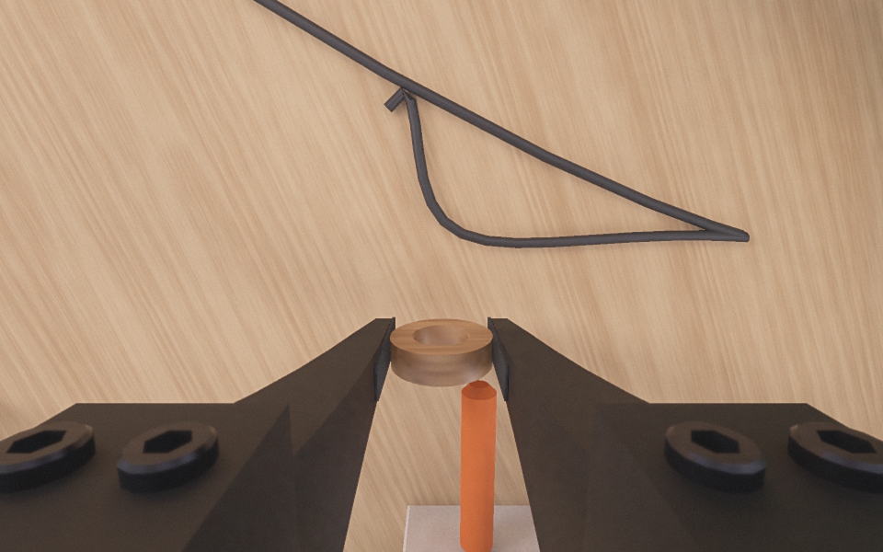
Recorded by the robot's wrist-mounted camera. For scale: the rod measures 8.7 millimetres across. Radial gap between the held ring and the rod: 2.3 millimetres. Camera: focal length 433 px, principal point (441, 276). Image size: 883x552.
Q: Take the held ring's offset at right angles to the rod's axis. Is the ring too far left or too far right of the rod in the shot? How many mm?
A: Left, 9 mm
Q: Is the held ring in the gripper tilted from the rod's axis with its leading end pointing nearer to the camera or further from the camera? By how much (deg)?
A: further, 2°
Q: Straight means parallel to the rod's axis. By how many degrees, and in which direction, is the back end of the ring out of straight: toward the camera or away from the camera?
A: 2°, toward the camera
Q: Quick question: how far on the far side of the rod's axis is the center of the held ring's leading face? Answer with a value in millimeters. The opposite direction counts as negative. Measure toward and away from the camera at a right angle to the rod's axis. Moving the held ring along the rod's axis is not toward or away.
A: -4
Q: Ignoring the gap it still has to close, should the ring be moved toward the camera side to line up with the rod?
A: No
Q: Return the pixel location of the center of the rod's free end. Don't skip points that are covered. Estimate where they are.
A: (479, 384)
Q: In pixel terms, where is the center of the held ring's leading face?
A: (441, 363)
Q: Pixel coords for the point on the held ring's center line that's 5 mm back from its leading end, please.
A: (441, 343)
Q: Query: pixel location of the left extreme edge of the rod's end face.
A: (469, 384)
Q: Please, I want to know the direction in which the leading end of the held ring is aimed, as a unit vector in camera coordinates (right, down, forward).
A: [0.01, 0.98, 0.22]
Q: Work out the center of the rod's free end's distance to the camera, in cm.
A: 10.9 cm
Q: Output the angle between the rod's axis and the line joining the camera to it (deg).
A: 65°
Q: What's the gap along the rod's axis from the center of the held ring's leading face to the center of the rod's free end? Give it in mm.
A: 7 mm
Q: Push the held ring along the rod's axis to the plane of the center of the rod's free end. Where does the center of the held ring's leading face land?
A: (441, 390)
